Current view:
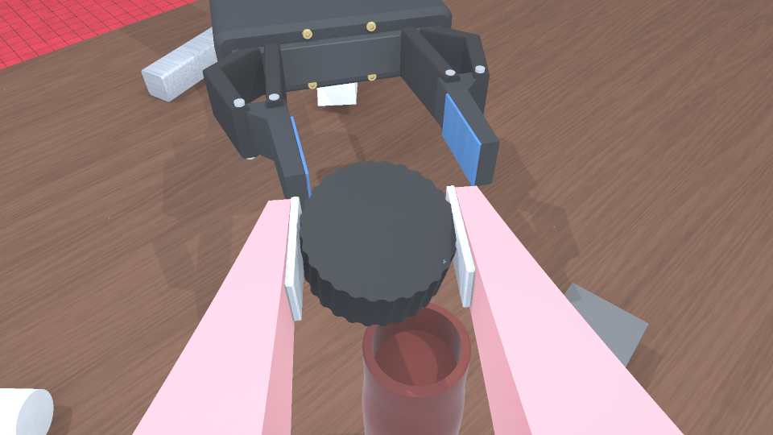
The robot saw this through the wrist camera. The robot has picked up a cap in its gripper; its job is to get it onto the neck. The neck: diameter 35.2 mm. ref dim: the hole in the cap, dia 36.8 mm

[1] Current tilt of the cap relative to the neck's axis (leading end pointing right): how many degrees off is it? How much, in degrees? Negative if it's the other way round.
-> -6.1
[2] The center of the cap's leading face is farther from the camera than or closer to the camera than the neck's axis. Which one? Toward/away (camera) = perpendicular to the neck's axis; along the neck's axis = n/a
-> Farther
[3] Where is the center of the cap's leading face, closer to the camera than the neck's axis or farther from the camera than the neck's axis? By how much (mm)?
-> 7.6 mm farther
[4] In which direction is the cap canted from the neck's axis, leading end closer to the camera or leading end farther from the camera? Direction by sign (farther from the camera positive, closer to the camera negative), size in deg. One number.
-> +13.9
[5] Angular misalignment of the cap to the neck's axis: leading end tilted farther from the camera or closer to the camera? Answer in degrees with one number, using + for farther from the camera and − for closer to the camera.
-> +13.9
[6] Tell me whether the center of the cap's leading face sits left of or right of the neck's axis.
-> Left
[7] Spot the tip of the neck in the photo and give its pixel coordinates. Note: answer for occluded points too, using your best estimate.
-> (416, 344)
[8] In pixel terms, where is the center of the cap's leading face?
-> (374, 257)
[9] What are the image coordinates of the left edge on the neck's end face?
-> (364, 343)
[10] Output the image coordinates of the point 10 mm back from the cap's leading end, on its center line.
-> (376, 241)
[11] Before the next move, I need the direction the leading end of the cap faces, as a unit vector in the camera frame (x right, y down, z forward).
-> [-0.10, 0.49, 0.87]
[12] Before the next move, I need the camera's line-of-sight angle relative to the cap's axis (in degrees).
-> 25.4
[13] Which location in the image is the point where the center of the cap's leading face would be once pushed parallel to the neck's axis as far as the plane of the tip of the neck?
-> (376, 323)
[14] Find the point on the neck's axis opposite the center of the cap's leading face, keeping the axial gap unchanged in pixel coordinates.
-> (421, 279)
